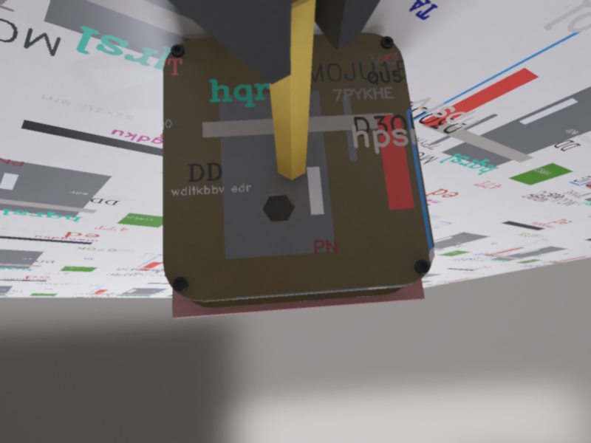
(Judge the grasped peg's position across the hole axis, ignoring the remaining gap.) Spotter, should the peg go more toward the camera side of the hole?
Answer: Yes
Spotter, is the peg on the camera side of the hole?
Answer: No
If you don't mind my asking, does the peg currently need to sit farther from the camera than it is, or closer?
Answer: closer
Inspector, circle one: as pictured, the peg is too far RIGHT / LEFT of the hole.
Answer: Right
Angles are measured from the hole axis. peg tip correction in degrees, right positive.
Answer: -2
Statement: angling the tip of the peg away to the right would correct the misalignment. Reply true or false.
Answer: false
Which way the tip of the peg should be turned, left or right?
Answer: It should be turned to the left.
